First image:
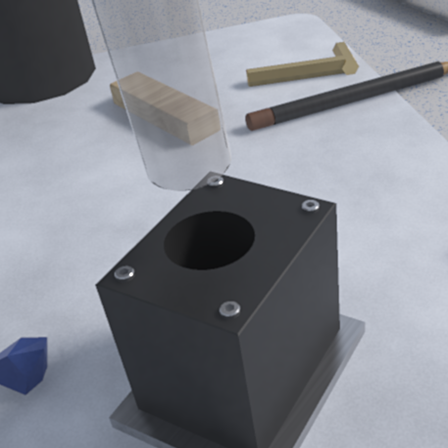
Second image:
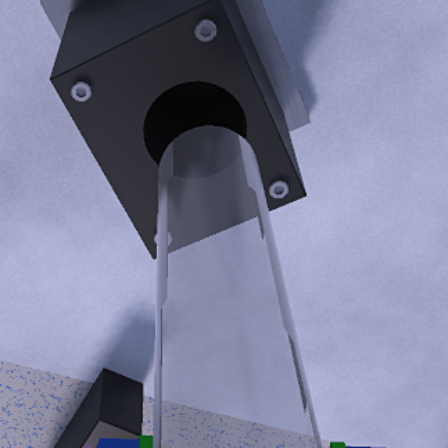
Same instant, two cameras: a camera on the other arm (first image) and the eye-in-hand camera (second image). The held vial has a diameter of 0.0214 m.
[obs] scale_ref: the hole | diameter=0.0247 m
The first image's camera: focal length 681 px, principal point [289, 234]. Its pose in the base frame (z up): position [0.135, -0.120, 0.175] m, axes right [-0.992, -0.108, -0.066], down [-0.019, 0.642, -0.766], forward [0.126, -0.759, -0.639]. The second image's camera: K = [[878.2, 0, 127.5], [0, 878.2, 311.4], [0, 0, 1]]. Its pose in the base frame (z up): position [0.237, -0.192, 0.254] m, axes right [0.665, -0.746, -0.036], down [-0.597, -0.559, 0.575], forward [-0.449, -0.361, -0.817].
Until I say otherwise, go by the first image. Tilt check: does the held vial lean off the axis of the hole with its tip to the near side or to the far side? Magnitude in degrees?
far side, 2°

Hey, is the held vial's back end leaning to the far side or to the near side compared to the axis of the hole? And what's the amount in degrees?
near side, 2°

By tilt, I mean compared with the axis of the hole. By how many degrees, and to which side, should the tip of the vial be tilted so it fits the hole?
3° to the left

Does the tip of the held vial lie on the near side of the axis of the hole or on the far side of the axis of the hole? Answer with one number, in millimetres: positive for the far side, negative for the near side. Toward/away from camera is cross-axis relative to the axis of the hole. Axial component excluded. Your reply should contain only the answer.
1.7
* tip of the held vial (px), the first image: [189, 166]
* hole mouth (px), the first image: [209, 239]
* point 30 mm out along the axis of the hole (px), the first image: [191, 144]
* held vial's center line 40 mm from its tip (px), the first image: [149, 14]
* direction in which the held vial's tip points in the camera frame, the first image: [0.11, 0.74, 0.66]
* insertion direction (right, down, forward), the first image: [0.07, 0.77, 0.64]
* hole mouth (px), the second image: [195, 131]
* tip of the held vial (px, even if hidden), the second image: [208, 171]
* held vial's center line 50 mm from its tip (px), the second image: [219, 287]
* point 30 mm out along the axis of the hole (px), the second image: [198, 189]
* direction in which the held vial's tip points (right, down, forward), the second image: [0.04, -0.52, 0.85]
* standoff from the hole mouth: 22.7 mm
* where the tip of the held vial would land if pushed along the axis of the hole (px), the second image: [204, 129]
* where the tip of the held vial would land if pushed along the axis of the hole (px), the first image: [203, 236]

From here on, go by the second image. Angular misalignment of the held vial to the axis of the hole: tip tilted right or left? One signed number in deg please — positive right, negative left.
0
